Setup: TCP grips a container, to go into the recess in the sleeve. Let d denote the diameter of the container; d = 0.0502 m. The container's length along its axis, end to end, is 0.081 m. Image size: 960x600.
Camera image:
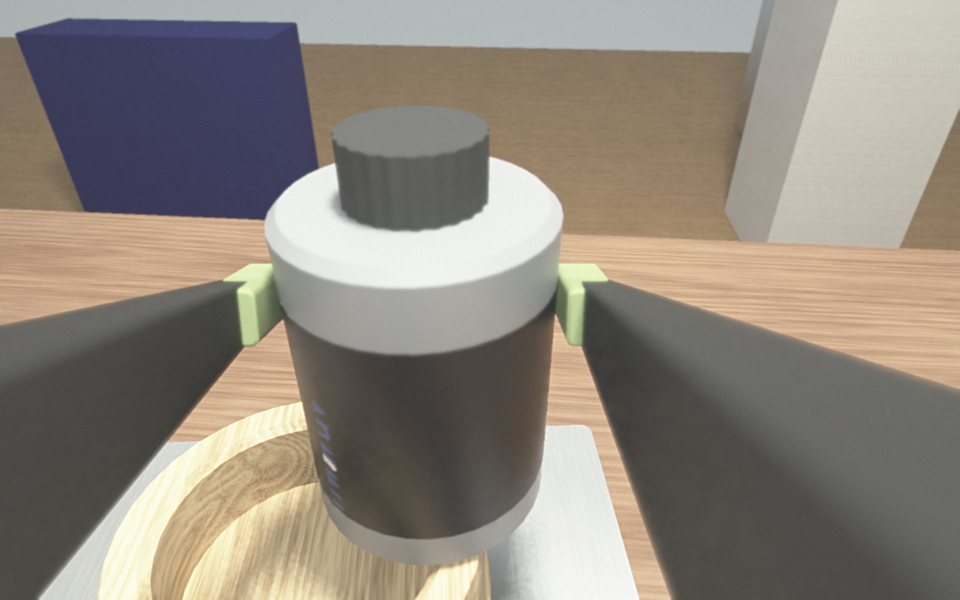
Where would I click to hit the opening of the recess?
(301, 523)
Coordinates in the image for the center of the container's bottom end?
(432, 471)
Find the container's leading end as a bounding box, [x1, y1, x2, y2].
[331, 403, 532, 561]
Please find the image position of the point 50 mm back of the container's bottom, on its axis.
(421, 291)
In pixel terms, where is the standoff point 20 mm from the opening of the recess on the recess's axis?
(284, 459)
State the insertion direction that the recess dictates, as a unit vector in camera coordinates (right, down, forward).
[0.00, 0.83, 0.56]
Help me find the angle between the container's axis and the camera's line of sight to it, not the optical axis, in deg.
41°
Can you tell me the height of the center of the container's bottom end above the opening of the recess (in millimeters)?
0 mm
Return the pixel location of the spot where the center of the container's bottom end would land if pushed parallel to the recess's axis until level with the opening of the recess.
(432, 472)
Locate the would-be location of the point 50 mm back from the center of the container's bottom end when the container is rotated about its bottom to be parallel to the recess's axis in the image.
(421, 291)
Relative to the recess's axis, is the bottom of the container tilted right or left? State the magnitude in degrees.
0°
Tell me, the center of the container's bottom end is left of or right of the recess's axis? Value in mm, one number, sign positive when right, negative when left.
30
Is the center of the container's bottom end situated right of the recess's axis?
Yes
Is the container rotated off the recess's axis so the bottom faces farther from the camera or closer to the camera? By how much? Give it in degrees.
0°
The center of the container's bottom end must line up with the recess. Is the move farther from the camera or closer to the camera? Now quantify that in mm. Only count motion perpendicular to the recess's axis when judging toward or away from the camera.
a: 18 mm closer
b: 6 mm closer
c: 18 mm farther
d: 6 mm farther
b
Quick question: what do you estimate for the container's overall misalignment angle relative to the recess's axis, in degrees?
0°
